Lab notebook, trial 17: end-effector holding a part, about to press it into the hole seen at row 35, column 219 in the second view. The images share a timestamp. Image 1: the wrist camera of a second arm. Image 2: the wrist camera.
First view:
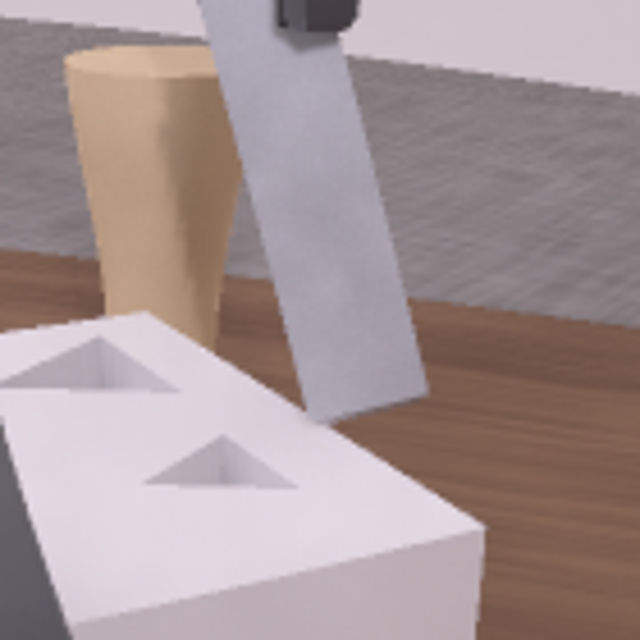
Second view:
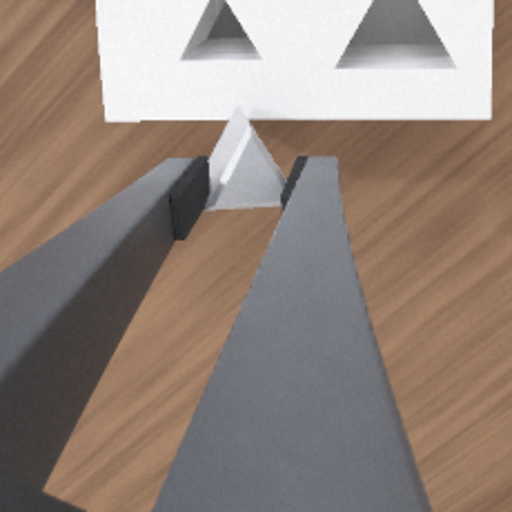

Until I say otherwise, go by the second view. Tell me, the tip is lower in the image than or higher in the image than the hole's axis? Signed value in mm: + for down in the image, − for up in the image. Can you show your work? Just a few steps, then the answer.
Tip at (239, 143), hole at (219, 35)
Gap along the axis ≈ 3.0 mm
Pushed straight in, it lands at (241, 140)
Its miss has a component of 105.2 px down in the image
Scale that way ≈ 4.02 px/mm
Offset = 105.2 / 4.02 = 26.2 mm
=> +26.2
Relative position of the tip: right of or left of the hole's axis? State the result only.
Right
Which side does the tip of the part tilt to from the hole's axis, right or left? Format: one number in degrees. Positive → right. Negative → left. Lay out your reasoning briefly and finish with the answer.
Tip at (239, 143)
50 mm back along its center line: (248, 169)
If it were straight, that would be at (191, 219)
The difference has a component of 58.5 px right
At about 5.09 px/mm, that's 58.5 / 5.09 = 11.5 mm
Its back end leans asin(11.5 / 50) = 13° that way, so its tip points left
=> -13
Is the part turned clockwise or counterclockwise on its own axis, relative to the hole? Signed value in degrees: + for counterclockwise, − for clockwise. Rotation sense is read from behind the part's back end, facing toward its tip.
0
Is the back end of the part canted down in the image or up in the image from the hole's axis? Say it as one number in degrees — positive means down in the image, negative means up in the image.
-11
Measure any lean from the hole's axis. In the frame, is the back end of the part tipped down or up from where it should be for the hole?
up
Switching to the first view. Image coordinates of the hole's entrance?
(221, 468)
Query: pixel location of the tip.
(369, 406)
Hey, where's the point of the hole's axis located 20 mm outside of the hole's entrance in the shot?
(224, 325)
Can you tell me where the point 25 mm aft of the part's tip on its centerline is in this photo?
(326, 237)
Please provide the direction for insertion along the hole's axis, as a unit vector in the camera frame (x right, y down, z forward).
[0.00, 0.94, 0.35]
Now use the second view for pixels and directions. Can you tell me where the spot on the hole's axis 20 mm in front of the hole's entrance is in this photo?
(199, 51)
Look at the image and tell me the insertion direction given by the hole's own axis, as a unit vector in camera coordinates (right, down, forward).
[0.00, -0.33, 0.94]
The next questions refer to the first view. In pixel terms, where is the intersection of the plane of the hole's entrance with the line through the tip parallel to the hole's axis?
(368, 426)
